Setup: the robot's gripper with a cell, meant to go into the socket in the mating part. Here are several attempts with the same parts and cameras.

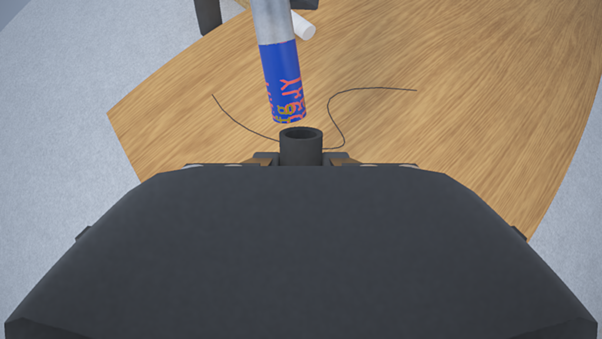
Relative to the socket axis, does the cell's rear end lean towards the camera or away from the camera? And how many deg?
towards, 7°
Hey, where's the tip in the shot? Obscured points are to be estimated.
[289, 116]
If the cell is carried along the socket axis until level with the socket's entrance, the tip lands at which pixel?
[290, 141]

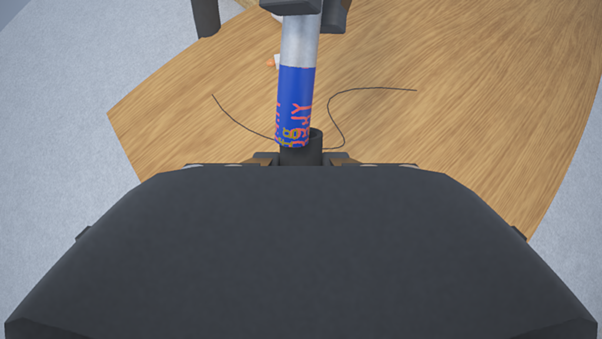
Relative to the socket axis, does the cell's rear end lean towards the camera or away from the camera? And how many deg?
towards, 2°
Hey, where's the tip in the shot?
[291, 141]
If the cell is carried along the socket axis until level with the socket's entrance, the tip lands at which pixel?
[291, 143]

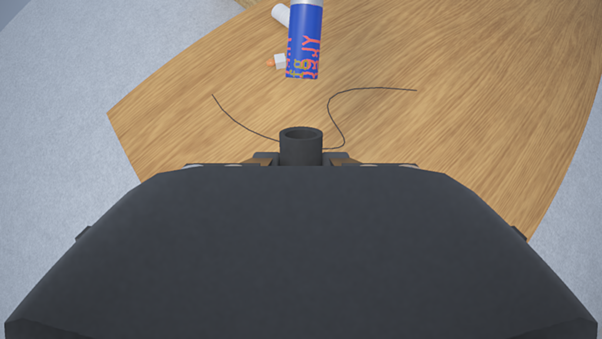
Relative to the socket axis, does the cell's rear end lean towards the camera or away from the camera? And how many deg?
away, 7°
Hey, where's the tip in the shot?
[301, 78]
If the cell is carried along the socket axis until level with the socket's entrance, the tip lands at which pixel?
[301, 132]

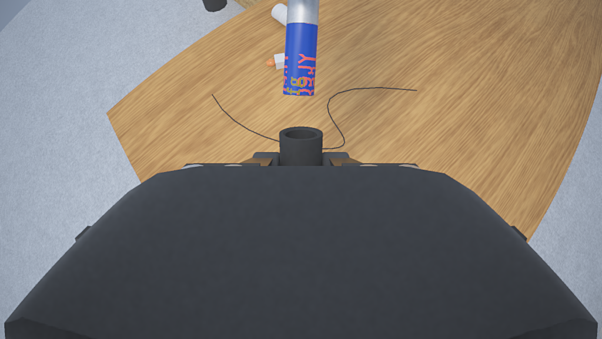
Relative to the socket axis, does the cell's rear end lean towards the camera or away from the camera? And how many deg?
away, 8°
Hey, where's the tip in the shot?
[298, 95]
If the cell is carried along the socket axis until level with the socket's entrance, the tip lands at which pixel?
[298, 131]

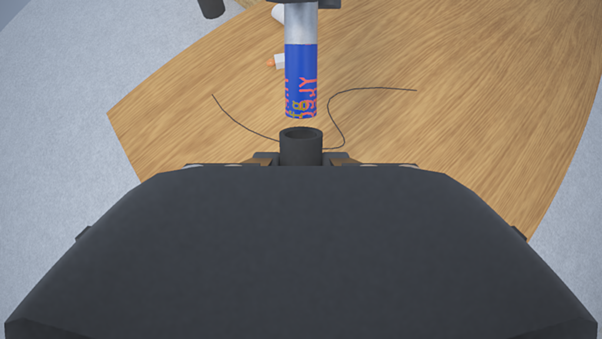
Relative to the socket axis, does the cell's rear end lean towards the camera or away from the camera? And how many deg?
0°
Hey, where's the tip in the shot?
[300, 115]
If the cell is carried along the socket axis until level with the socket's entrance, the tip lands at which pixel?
[300, 132]

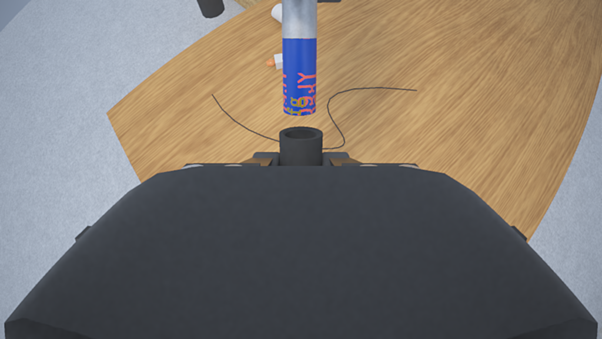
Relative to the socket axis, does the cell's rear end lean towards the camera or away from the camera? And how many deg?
towards, 2°
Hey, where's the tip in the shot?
[299, 111]
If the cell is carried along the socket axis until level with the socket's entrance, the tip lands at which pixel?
[299, 135]

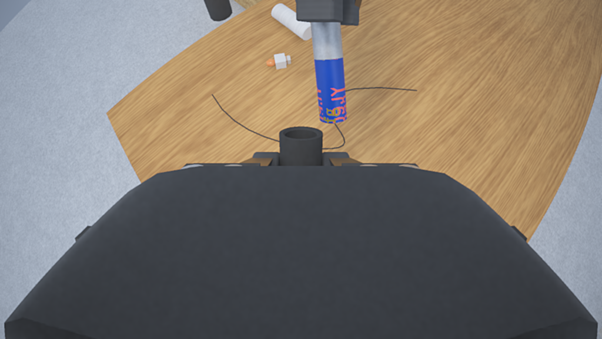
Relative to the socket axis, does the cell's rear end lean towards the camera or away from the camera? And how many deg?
towards, 2°
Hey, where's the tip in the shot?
[333, 119]
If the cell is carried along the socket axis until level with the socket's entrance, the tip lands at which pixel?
[333, 122]

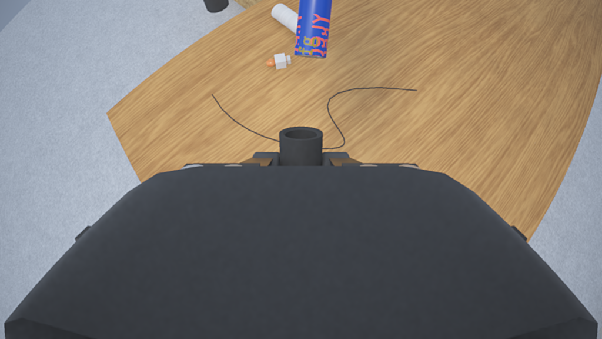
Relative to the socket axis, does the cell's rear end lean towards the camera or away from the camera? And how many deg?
away, 8°
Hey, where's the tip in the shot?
[310, 56]
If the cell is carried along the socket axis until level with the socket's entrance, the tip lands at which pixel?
[309, 131]
